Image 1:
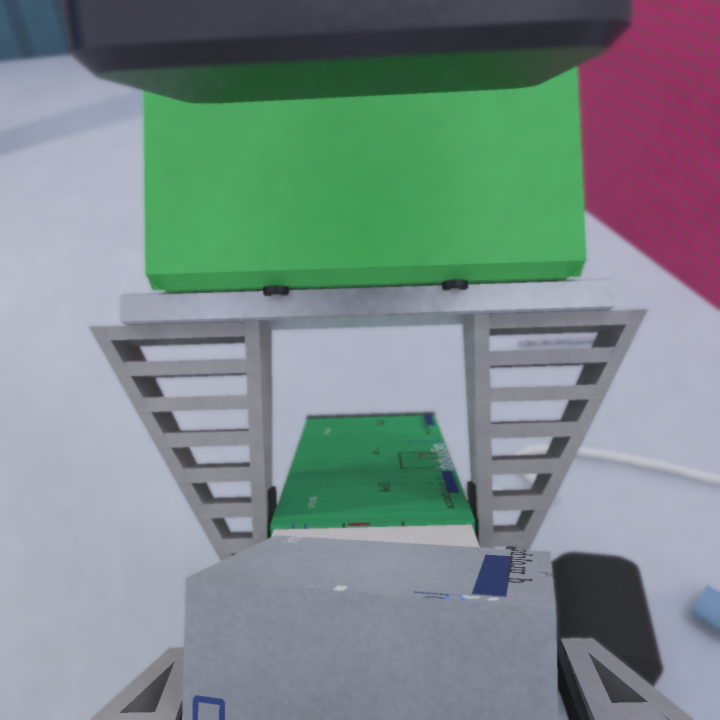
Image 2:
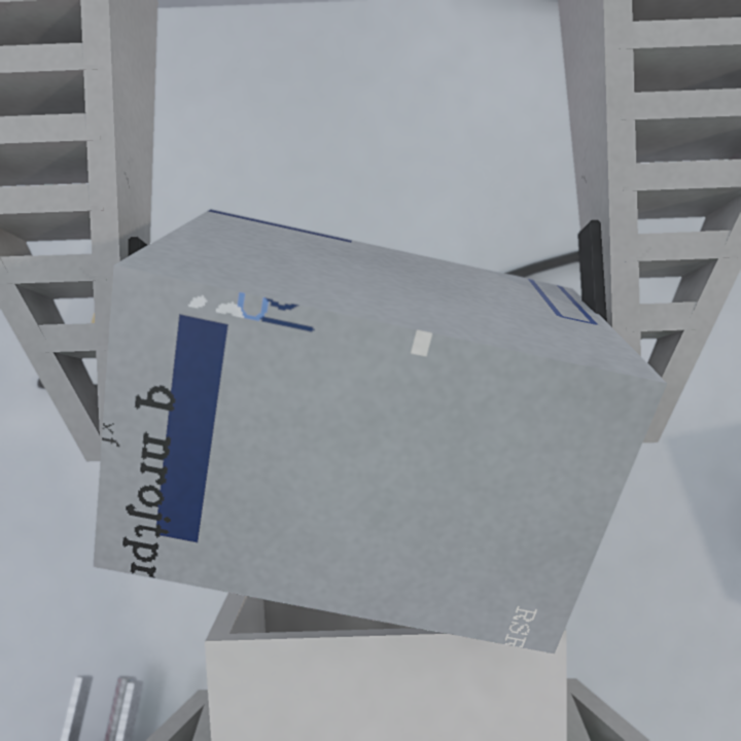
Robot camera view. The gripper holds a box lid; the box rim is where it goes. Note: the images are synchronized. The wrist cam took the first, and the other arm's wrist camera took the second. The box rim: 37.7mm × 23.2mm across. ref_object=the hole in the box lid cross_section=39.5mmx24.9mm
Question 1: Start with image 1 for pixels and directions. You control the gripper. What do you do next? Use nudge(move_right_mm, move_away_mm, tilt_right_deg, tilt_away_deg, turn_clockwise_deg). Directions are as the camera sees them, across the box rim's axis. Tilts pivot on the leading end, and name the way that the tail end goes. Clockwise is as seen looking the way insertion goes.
nudge(-4.9, 4.9, 14, 16, 0)
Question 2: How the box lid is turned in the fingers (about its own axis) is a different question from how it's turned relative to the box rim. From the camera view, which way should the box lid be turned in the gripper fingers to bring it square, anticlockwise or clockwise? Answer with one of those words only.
anticlockwise
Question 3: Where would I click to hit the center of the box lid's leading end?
(405,637)
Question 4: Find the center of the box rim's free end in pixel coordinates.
(375,629)
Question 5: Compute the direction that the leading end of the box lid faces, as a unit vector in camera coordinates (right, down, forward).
[0.26, 0.08, 0.96]
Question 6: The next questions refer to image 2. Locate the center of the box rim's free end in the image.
(383,586)
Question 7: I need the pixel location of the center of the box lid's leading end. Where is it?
(338,522)
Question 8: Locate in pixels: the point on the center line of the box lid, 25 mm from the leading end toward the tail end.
(387,314)
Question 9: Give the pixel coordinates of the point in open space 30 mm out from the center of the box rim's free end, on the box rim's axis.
(374,340)
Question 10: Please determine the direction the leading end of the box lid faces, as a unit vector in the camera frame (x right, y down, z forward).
[-0.21, 0.91, 0.37]
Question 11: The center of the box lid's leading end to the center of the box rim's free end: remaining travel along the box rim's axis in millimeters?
10.1 mm
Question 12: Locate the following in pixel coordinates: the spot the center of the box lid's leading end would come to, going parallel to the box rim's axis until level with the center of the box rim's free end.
(342,607)
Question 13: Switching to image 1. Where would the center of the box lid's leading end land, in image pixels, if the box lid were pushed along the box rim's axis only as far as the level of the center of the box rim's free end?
(402,601)
